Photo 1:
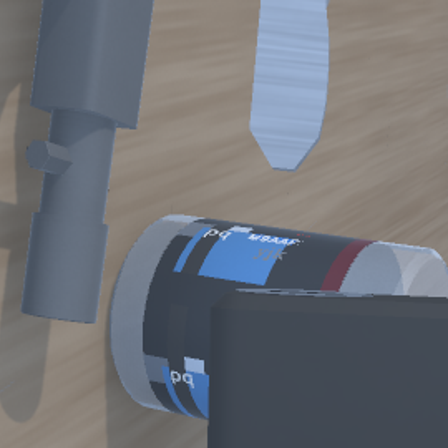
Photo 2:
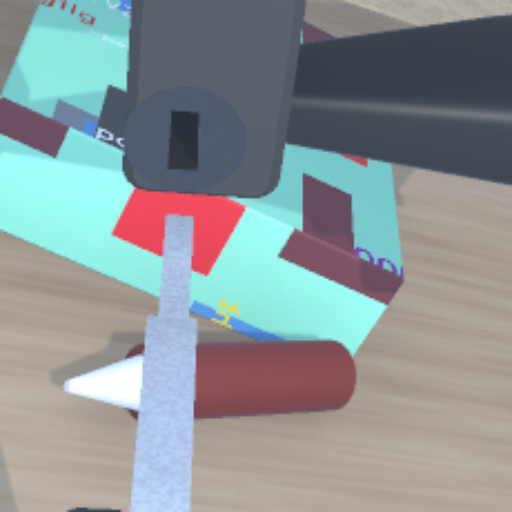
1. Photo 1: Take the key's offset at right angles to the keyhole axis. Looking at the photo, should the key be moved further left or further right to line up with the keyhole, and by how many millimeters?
Further right, 2.2 mm

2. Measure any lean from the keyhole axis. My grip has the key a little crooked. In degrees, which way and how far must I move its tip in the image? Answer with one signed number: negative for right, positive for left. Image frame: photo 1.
-4°

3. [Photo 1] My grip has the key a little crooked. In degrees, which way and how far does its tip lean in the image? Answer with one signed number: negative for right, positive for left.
4°
